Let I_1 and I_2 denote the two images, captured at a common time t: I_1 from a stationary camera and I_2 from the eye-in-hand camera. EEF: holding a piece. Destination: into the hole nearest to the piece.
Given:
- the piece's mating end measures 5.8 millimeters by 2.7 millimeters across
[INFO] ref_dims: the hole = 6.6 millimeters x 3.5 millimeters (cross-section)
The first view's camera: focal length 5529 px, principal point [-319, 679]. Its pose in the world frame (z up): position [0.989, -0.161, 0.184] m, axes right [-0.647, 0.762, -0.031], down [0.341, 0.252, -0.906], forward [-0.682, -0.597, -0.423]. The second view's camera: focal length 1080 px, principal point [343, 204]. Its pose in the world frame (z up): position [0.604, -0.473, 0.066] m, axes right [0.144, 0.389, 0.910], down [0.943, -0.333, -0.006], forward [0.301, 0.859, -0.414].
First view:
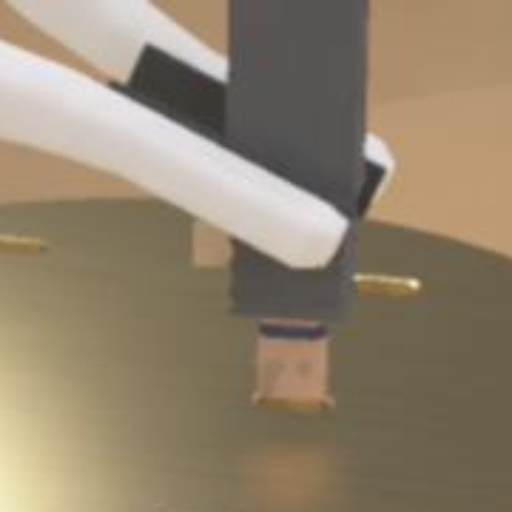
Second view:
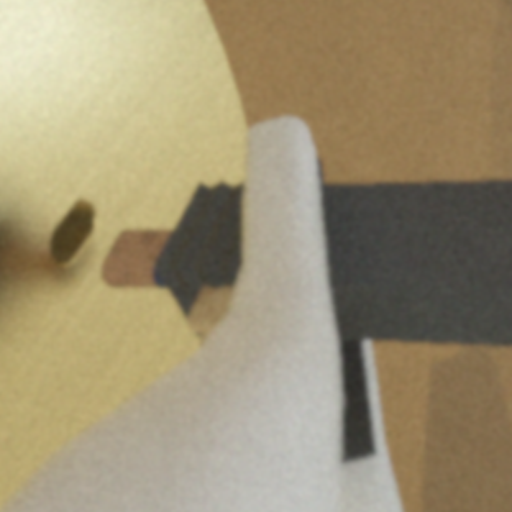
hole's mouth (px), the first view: [293, 401]
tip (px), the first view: [292, 393]
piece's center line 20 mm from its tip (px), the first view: [295, 165]
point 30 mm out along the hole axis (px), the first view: [298, 61]
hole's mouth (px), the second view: [74, 232]
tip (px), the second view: [117, 257]
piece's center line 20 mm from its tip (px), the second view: [327, 259]
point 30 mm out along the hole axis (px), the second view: [407, 233]
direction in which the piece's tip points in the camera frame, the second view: [-0.91, 0.01, 0.42]
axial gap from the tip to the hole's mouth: 2.2 mm
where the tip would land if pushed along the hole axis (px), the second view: [96, 257]
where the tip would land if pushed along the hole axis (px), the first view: [291, 417]

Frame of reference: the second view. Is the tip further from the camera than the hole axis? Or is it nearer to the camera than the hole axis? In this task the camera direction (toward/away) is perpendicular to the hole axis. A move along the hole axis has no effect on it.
further

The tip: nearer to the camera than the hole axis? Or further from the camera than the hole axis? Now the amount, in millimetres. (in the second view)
3.0 mm further

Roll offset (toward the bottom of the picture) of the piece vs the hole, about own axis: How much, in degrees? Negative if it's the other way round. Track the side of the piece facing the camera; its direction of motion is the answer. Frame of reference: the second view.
7

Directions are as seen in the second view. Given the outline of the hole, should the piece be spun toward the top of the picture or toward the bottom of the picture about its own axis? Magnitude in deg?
7° up

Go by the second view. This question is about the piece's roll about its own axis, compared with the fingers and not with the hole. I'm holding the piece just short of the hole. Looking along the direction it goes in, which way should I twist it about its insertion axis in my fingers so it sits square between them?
Clockwise

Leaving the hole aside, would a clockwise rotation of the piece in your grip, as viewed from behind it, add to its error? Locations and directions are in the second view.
No

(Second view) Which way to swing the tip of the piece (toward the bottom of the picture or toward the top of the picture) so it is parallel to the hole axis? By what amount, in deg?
0°
